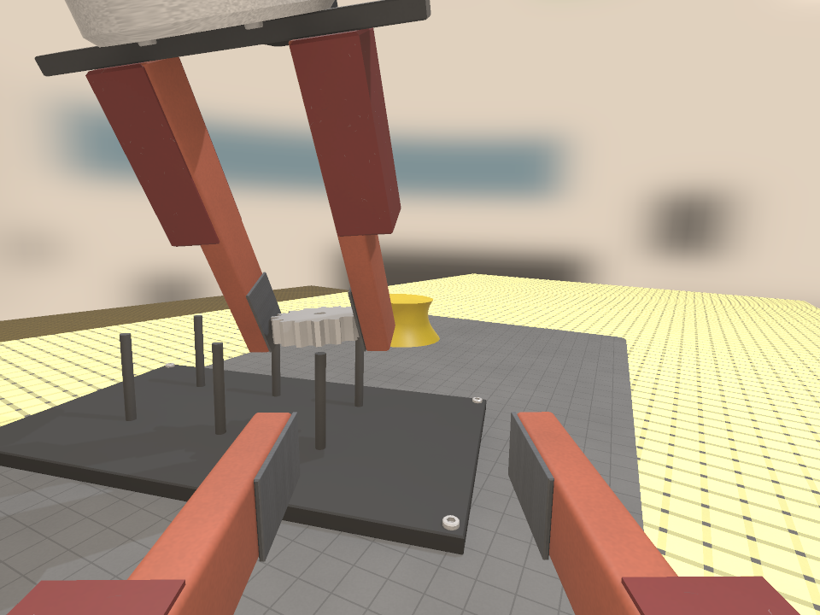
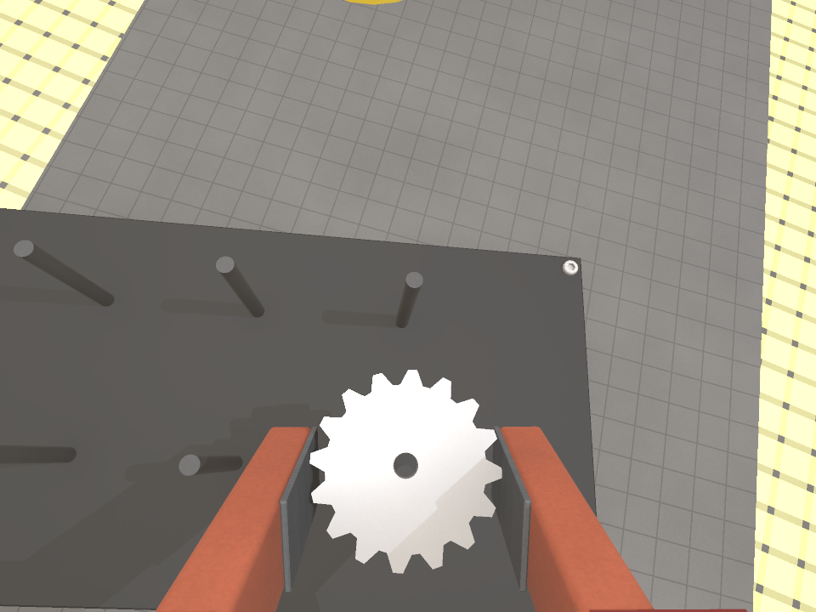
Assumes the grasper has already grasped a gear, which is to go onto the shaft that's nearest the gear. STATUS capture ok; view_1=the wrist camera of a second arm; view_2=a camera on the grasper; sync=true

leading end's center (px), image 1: [321, 336]
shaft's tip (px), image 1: [320, 353]
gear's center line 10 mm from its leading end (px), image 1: [320, 315]
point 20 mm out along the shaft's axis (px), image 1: [320, 311]
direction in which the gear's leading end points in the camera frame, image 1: [0.06, 0.99, 0.14]
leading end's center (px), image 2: [405, 464]
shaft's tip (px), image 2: [404, 475]
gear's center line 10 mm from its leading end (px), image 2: [405, 465]
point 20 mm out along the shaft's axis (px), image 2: [412, 478]
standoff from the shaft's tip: 7.7 mm
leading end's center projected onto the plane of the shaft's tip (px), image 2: [403, 464]
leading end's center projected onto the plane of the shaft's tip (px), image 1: [321, 351]

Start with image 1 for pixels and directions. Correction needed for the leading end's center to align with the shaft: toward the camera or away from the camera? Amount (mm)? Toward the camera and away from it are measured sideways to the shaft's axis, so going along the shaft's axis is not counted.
2.8 mm toward

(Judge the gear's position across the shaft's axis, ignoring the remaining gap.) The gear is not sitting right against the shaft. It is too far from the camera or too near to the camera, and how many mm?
Too far from the camera, by 2.8 mm.

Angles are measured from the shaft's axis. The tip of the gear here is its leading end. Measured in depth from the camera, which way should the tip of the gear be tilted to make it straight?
Away from the camera

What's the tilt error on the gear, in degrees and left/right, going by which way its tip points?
5° right

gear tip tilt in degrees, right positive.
5

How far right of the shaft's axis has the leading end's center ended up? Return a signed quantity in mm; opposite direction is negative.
0.6

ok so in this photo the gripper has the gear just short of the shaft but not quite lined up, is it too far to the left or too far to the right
too far to the right

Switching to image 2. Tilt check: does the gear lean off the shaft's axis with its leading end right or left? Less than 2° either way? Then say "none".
right

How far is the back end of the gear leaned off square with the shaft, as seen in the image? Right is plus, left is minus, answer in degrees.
-5°
